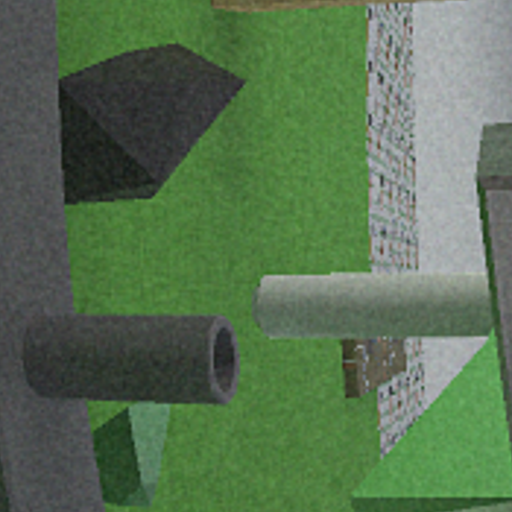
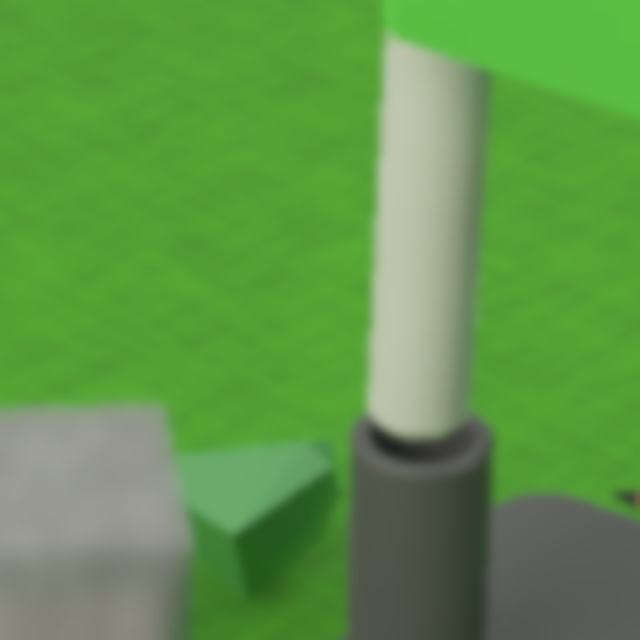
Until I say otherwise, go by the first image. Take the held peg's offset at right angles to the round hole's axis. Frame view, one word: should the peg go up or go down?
down
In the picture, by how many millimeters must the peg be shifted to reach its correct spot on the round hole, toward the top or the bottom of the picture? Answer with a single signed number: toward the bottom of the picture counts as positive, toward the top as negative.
+7.8 mm
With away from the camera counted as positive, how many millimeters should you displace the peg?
7.1 mm
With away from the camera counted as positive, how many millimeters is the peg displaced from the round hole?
-7.1 mm
